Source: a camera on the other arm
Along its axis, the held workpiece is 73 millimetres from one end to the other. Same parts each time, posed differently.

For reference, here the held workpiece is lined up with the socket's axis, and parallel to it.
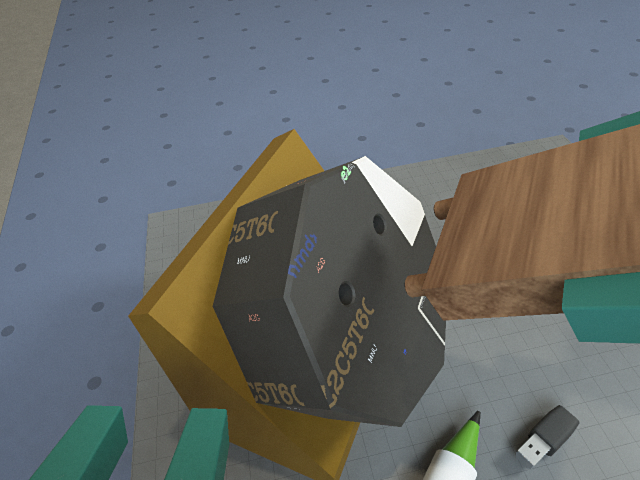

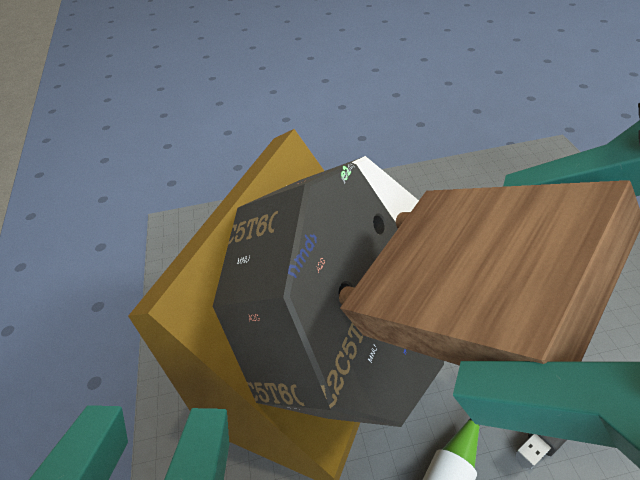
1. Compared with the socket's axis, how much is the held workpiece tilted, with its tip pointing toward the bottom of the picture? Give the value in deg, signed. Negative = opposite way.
-11.2

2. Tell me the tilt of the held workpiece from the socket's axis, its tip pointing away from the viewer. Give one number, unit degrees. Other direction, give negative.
12.5

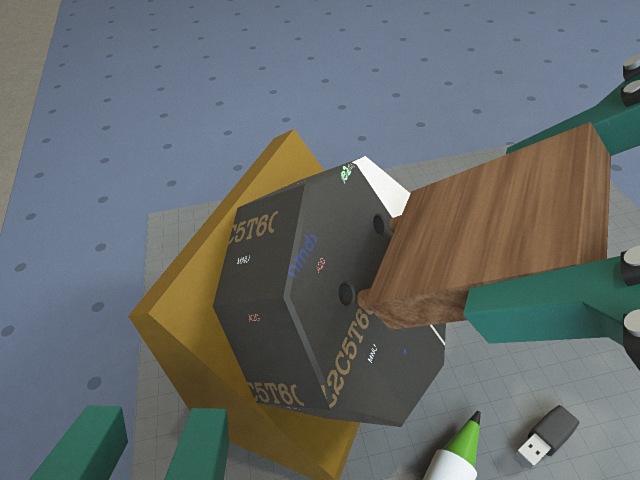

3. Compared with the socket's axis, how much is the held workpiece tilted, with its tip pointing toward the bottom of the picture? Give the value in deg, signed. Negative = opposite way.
4.2

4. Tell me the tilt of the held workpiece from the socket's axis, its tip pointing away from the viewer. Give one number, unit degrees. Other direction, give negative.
5.4

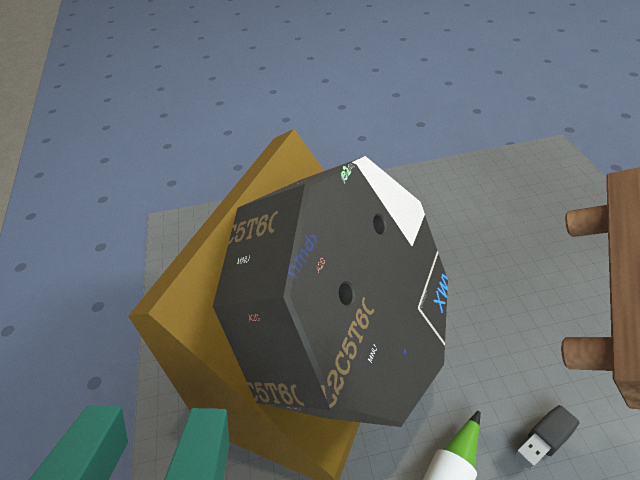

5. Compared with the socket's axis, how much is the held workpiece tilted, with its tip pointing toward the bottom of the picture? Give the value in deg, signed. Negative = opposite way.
-2.0

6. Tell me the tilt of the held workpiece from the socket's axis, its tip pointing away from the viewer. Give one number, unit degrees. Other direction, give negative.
-2.1
